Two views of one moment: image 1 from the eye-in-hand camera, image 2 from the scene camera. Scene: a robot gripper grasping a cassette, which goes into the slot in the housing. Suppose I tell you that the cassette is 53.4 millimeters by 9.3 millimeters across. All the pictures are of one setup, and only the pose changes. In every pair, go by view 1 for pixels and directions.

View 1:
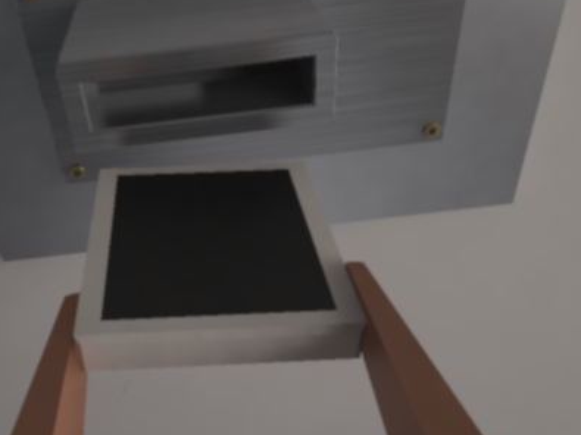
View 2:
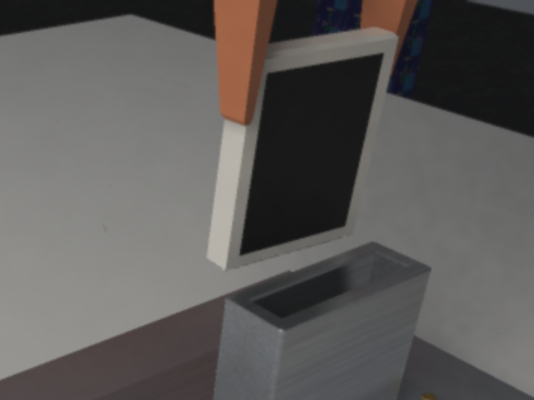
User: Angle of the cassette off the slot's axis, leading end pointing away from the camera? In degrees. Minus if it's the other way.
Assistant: +1
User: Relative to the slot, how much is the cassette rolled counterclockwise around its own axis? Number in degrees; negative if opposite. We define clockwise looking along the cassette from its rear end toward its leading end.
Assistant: -5
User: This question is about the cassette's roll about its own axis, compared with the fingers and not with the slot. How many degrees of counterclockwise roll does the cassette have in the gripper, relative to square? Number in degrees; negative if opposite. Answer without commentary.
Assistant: -5

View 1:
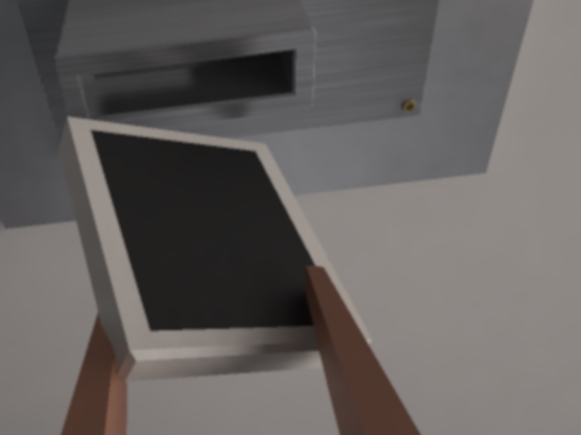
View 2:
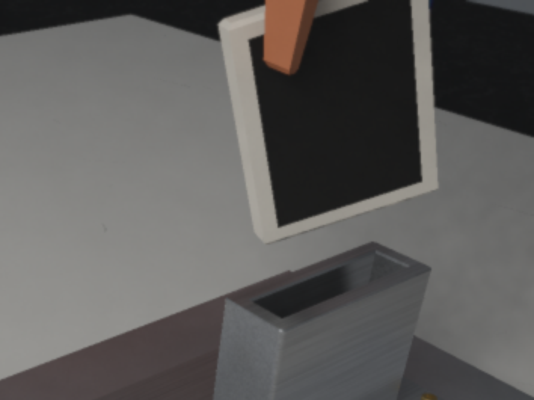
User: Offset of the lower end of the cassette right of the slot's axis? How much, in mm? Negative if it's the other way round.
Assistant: -6.7
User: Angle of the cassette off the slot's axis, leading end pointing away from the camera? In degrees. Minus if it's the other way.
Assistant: -10
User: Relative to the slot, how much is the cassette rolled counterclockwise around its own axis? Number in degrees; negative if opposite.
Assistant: -26
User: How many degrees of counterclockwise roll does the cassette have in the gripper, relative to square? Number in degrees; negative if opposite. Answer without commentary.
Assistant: -27
